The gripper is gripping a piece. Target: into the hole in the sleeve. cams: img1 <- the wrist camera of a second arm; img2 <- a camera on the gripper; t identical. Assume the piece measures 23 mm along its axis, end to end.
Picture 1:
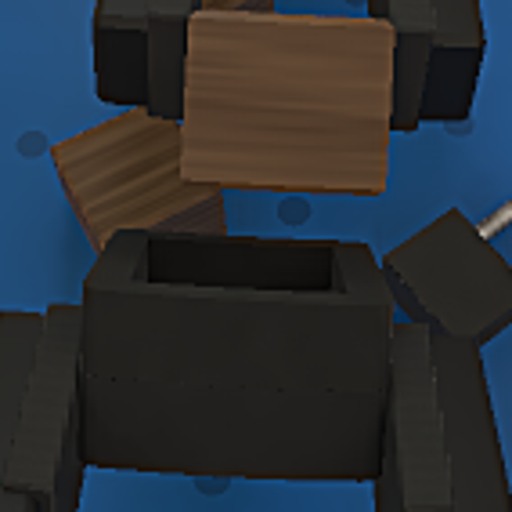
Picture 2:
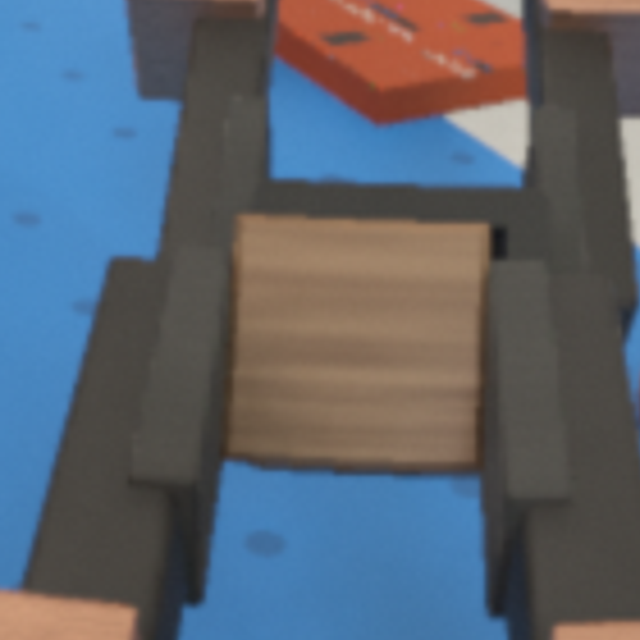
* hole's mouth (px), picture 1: (240, 264)
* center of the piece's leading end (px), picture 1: (280, 177)
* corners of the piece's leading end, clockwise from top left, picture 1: (196, 160), (359, 168), (377, 196), (187, 186)
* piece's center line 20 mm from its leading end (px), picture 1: (288, 38)
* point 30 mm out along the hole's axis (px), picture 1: (251, 49)
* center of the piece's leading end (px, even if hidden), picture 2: (356, 360)
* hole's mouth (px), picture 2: (397, 328)
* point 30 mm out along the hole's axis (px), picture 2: (406, 299)
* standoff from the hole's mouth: 12 mm
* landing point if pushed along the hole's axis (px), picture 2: (356, 368)
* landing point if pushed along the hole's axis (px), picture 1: (275, 257)
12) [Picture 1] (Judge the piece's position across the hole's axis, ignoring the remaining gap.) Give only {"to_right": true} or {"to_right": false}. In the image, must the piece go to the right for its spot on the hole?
{"to_right": false}
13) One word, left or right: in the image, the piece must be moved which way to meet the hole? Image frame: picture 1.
left
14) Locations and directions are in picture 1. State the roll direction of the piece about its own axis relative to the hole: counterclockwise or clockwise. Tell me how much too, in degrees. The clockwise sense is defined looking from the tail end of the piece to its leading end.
0°
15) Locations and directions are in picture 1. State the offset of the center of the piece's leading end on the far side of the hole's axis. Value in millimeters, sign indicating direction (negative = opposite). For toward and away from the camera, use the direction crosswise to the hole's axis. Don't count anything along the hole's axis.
6
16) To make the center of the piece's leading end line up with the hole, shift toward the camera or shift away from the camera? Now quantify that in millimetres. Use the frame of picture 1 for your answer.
toward, 6 mm
